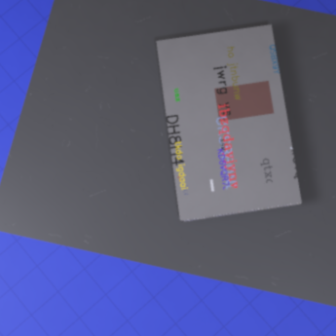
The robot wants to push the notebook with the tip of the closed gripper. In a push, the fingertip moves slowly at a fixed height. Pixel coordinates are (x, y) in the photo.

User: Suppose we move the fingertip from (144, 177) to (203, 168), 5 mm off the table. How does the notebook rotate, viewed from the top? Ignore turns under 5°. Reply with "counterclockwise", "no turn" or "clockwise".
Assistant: counterclockwise

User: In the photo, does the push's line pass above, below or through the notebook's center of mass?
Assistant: Below it

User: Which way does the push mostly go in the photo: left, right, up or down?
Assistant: right
